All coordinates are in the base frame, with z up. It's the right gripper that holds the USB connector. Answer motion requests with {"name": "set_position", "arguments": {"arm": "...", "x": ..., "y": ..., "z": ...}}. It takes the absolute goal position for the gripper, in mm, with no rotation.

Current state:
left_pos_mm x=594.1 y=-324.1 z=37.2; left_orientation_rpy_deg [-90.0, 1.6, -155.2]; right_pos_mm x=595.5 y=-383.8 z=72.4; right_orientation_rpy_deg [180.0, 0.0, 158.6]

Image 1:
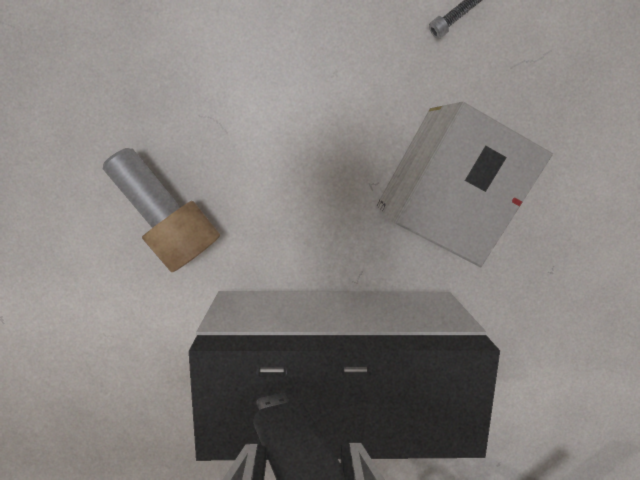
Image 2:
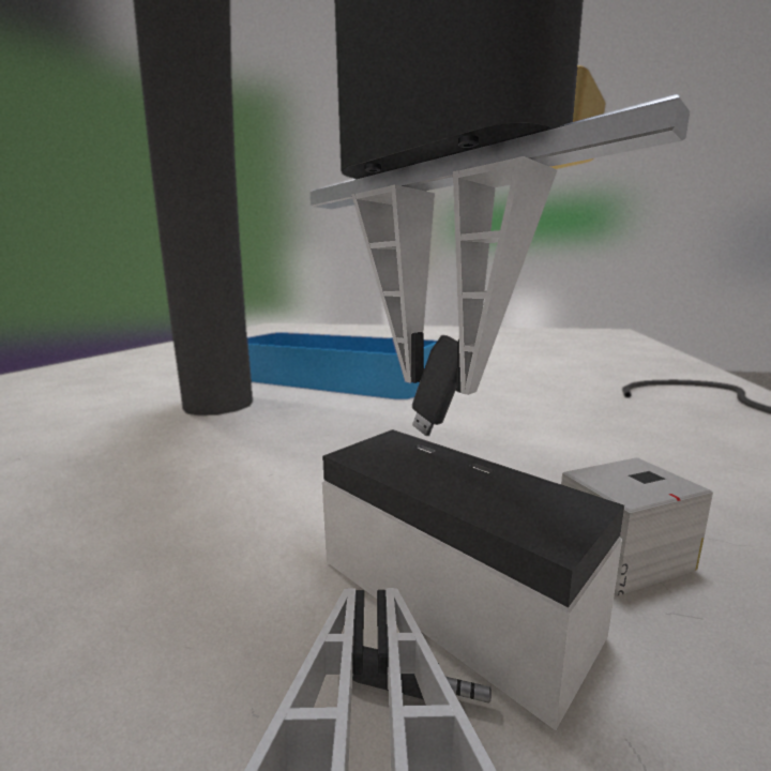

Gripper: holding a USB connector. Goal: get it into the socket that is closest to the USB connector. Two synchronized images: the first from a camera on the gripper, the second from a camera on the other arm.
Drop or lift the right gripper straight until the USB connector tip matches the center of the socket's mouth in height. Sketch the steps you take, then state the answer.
Now at x=595.5 y=-383.8 z=72.4
Move by x=0.0 y=0.0 z=-8.2
x: 595.5 + 0.0 = 595.5
y: -383.8 + 0.0 = -383.8
z: 72.4 - 8.2 = 64.2
Final answer: {"name": "set_position", "arguments": {"arm": "right", "x": 595.5, "y": -383.8, "z": 64.2}}
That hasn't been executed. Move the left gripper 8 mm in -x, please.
{"name": "set_position", "arguments": {"arm": "left", "x": 586.1, "y": -324.1, "z": 37.2}}
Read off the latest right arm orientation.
[180.0, 0.0, 158.6]
